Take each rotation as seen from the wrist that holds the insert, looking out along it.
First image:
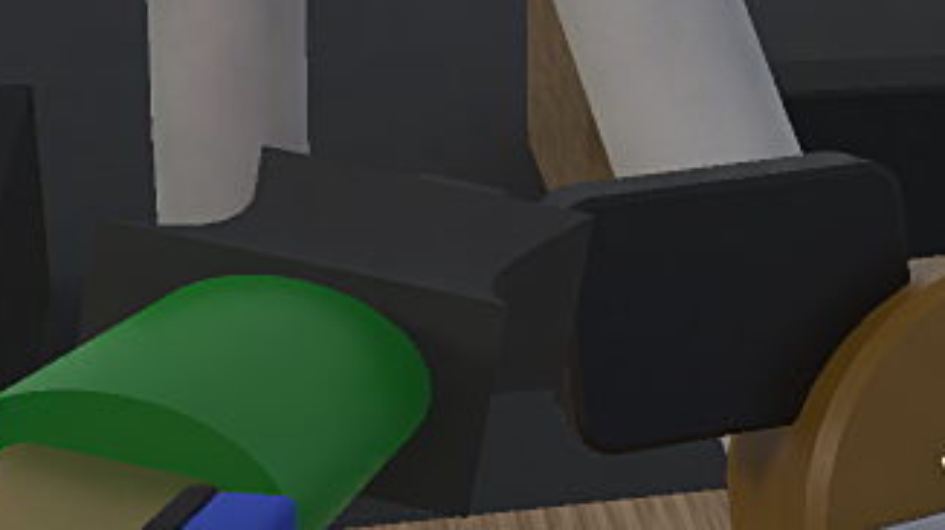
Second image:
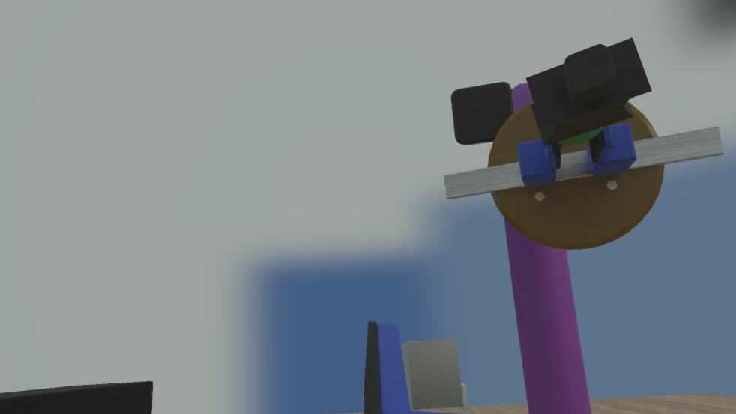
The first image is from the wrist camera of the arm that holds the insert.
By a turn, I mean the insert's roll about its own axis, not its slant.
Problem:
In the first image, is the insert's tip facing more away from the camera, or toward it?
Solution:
away
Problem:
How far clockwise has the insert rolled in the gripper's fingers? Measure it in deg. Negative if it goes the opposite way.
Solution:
8.4
